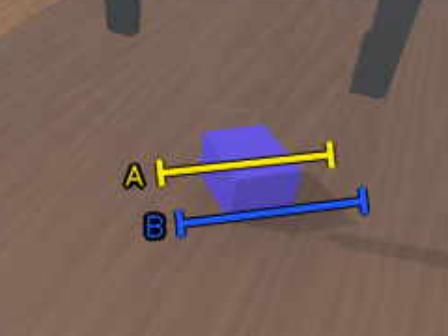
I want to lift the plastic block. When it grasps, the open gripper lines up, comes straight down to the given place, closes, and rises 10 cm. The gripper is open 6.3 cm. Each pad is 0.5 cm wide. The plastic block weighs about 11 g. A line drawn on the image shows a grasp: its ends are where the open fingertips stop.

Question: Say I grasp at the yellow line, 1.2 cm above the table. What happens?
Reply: It's held firmly, and lifts cleanly.
